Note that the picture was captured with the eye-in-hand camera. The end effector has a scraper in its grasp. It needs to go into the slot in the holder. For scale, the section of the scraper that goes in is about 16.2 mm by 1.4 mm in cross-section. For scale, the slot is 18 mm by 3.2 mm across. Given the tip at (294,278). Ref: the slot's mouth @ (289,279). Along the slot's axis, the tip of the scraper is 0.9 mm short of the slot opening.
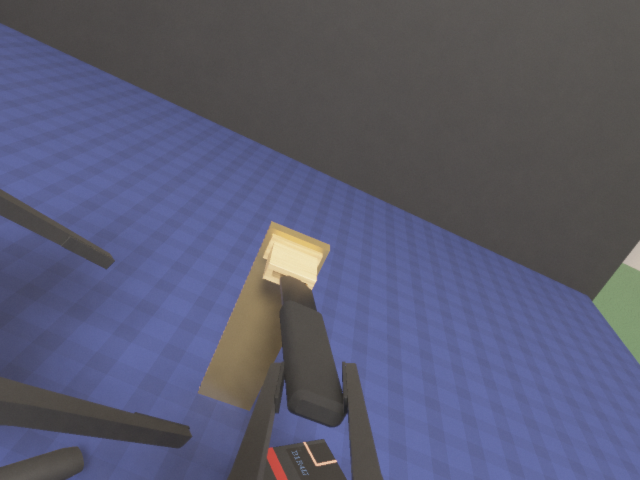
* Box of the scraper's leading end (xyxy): [288, 275, 300, 281]
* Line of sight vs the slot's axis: 30°
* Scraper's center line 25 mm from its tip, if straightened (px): (291,306)
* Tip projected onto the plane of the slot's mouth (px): (294,277)
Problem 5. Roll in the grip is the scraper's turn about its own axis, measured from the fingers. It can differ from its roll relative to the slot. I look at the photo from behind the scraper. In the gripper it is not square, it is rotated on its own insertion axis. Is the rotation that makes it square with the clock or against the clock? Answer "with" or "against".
against
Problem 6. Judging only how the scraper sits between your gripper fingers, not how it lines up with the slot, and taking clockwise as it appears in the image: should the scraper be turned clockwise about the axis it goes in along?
No
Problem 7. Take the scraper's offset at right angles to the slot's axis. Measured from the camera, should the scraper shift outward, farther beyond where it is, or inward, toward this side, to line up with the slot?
Outward
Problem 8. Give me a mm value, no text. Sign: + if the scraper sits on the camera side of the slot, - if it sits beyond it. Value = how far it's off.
1.7
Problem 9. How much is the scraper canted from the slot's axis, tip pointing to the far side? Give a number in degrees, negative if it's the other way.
9
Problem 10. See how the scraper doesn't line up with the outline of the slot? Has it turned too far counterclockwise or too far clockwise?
clockwise
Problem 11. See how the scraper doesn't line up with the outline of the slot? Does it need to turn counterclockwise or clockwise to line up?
counterclockwise
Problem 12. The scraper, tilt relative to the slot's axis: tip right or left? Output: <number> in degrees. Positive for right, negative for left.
-6
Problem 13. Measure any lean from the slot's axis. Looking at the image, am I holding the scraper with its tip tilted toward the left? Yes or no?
Yes
